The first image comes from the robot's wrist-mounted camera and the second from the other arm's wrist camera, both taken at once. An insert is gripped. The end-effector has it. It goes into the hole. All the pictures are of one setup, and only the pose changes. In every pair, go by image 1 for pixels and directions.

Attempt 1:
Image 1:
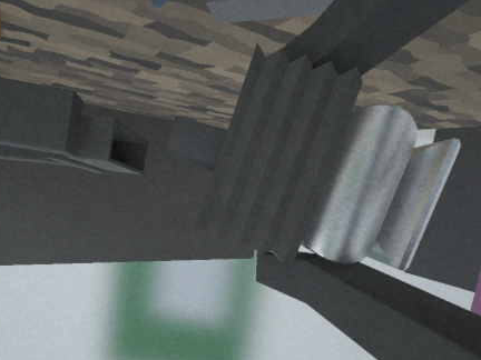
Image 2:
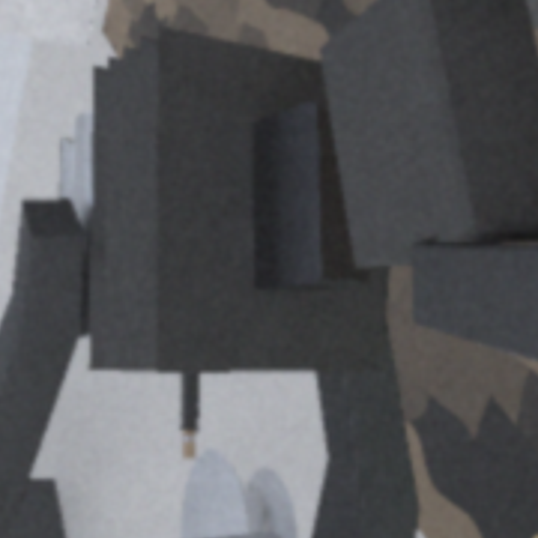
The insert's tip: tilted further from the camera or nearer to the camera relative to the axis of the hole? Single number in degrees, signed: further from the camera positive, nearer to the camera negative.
-7

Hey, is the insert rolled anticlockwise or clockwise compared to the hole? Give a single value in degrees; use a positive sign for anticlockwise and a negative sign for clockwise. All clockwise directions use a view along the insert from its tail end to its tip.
2
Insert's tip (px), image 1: x=176, y=140

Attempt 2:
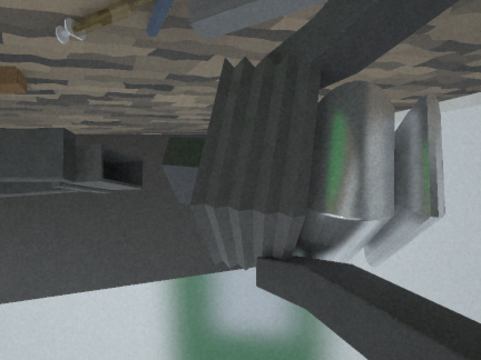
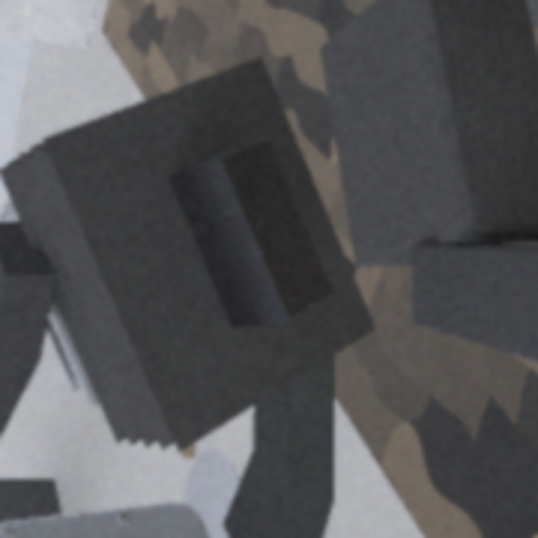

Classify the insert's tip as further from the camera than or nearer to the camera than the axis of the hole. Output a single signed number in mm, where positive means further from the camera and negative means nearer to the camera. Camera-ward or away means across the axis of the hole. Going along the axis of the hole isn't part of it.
-4.3

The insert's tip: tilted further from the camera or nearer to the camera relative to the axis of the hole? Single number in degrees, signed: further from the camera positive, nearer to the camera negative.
-6

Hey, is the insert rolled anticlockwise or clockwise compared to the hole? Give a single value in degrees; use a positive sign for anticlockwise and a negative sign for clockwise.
-23
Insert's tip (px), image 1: x=174, y=173

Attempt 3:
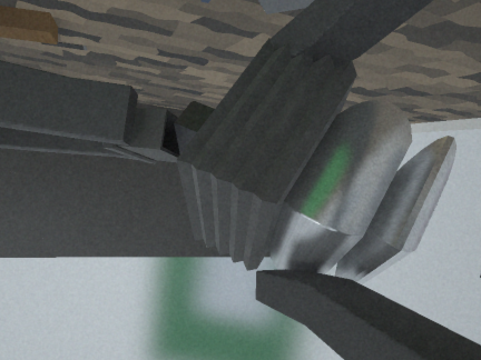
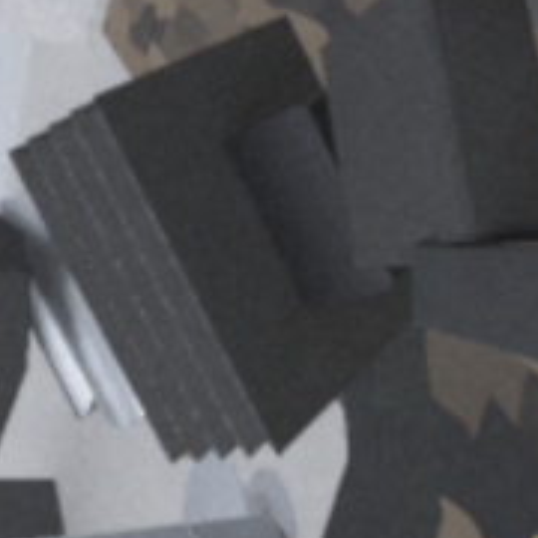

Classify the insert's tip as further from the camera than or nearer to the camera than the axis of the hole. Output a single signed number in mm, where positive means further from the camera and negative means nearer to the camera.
-2.7

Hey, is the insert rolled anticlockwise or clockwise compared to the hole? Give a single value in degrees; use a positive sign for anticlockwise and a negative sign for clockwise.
-28
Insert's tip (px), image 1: x=186, y=138

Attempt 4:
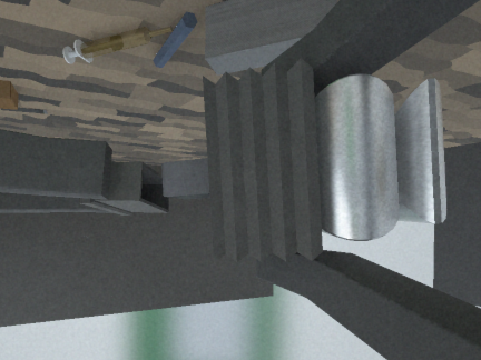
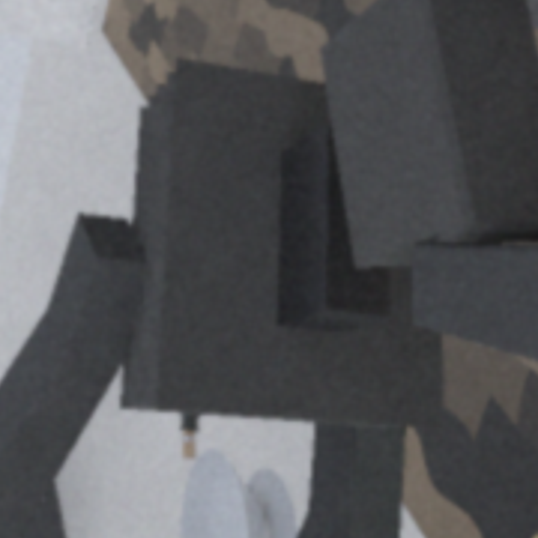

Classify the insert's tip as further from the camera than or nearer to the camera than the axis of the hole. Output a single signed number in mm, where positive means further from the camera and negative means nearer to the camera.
-6.7

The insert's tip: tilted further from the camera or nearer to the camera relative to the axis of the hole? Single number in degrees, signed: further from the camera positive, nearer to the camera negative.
-5

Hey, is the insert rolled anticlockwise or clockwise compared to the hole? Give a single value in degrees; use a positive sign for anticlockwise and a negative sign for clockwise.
8
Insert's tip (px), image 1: x=172, y=183

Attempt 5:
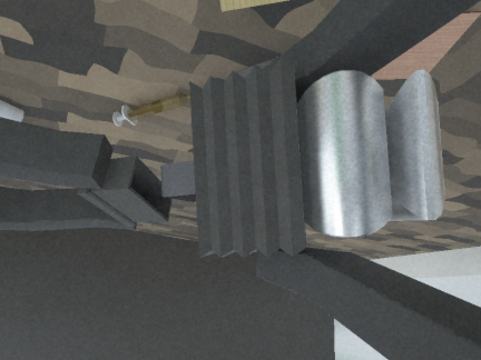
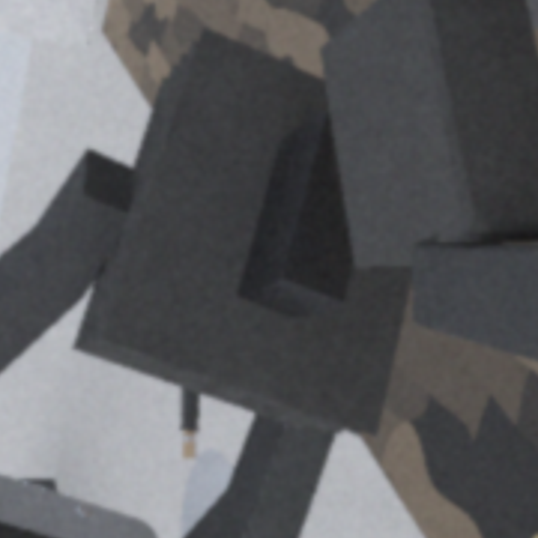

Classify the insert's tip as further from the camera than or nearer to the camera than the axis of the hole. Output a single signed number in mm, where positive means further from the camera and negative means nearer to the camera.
-3.2

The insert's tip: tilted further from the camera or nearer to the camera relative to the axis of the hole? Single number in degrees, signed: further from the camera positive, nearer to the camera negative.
-6

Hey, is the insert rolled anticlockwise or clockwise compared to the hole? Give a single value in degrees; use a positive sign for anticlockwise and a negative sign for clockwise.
22
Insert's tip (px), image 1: x=176, y=185
